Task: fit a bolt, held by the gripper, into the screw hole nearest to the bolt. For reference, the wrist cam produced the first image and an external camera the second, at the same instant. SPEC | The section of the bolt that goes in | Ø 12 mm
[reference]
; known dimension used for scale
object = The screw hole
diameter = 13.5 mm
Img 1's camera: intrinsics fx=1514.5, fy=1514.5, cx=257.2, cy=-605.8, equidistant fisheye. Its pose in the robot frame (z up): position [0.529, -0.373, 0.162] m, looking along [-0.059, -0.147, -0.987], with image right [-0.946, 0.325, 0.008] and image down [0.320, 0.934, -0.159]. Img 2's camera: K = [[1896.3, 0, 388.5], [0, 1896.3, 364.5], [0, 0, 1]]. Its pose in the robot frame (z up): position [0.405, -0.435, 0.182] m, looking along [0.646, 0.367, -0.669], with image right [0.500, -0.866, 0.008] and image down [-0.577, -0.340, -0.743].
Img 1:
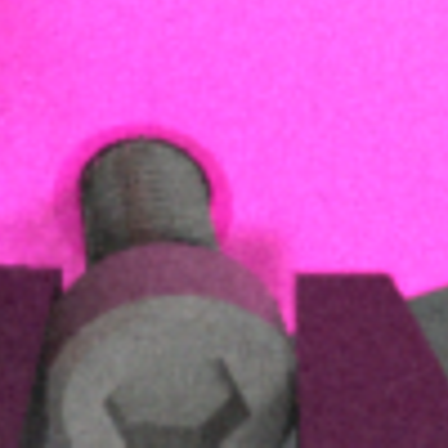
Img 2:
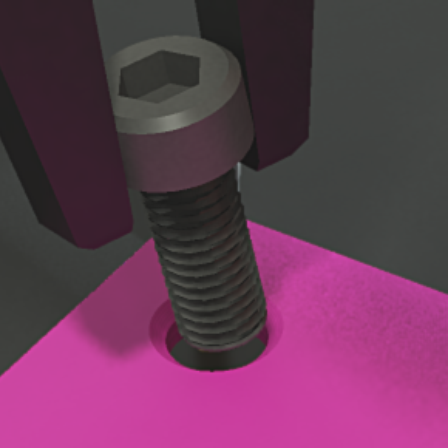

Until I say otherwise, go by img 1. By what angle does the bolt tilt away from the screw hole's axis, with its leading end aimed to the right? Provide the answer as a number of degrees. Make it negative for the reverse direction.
-7.8
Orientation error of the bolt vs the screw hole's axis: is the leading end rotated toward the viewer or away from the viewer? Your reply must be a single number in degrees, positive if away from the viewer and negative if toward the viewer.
-2.7
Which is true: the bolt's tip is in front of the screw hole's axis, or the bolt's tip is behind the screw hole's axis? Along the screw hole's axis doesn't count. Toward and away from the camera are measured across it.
in front
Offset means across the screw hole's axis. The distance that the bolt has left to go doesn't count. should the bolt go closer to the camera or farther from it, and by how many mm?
farther from the camera, 2.0 mm
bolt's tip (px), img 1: [142, 194]
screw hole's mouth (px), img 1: [142, 205]
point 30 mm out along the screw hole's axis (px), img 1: [118, 338]
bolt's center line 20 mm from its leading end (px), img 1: [157, 291]
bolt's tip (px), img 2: [224, 322]
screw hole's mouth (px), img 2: [216, 326]
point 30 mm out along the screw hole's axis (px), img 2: [203, 137]
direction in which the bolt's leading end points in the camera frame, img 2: [0.13, 0.72, 0.68]
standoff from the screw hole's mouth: 2.2 mm
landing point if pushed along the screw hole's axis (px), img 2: [224, 335]
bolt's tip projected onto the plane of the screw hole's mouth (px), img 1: [144, 186]
